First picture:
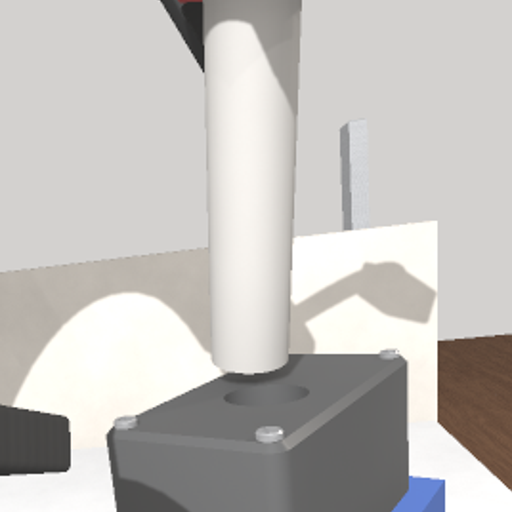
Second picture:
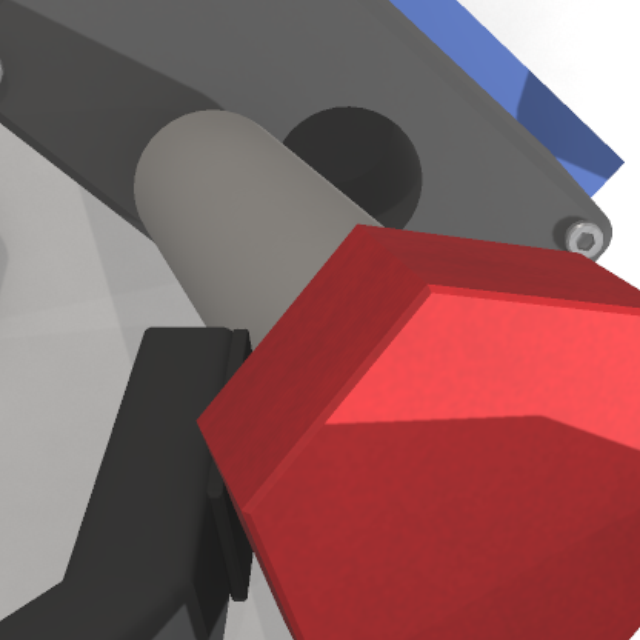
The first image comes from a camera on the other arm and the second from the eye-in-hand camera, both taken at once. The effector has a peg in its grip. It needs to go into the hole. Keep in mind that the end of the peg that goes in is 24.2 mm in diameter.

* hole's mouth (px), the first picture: (266, 394)
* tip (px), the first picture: (249, 358)
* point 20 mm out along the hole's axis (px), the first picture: (261, 325)
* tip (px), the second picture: (213, 187)
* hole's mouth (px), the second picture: (347, 181)
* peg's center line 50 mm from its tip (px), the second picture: (295, 281)
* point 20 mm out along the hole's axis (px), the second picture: (357, 216)
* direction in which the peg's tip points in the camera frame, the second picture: [-0.37, -0.35, 0.86]
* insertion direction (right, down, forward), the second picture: [-0.15, -0.39, 0.91]
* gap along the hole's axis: 7.1 mm
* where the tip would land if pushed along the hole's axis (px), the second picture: (214, 176)
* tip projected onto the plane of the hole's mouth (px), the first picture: (251, 379)
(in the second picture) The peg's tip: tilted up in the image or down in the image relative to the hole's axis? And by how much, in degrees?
down, 1.0°
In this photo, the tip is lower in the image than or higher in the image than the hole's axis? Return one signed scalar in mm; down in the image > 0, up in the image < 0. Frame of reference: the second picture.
-1.8
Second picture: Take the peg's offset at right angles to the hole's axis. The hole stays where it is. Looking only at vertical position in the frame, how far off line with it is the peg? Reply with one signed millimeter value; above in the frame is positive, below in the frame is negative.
+1.8 mm
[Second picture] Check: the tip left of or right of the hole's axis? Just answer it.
left
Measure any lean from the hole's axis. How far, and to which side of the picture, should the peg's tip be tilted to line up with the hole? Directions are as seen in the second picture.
12.7° to the right
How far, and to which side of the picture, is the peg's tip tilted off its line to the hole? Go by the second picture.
12.7° to the left
